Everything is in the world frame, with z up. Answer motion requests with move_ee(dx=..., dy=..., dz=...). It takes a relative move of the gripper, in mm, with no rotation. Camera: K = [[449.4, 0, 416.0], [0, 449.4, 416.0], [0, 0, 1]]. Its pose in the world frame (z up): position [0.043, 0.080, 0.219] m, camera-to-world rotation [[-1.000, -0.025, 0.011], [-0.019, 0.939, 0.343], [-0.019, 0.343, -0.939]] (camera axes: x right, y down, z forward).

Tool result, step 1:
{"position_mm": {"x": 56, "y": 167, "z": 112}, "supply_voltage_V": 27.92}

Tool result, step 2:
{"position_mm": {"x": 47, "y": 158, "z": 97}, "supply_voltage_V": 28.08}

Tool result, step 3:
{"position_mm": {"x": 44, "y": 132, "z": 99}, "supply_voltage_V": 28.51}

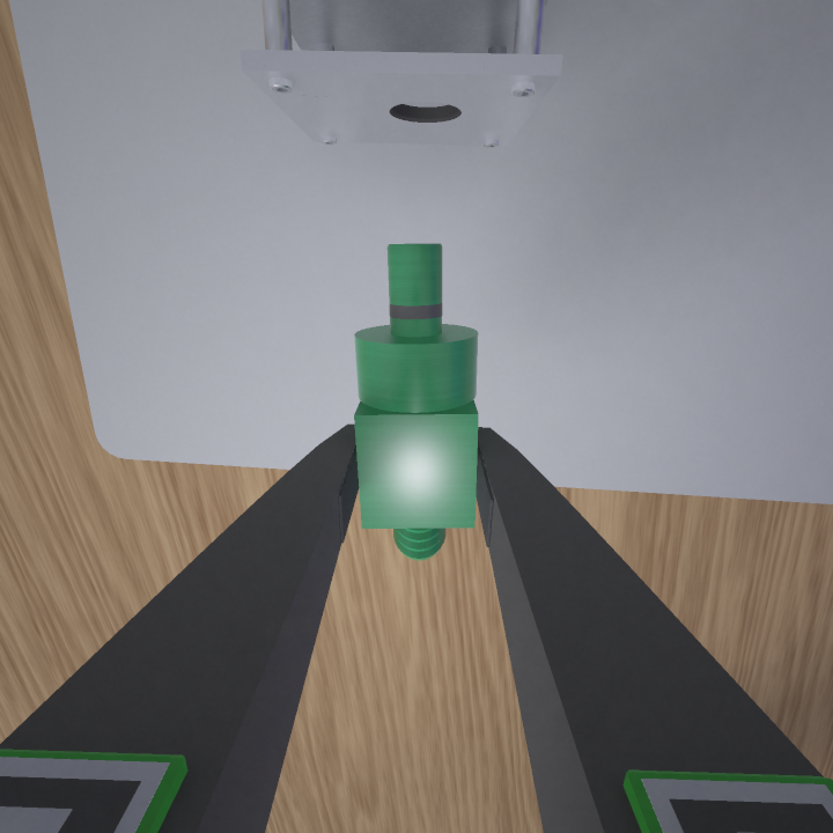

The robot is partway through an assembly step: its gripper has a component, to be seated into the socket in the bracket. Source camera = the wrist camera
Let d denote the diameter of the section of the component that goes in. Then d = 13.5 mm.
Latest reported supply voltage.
28.51 V

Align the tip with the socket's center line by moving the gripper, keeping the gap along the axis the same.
move_ee(dx=-2, dy=0, dz=-5)

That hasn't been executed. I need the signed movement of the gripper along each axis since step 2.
{"x": -3, "y": -26, "z": 2}

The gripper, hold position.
move_ee(dx=0, dy=0, dz=0)
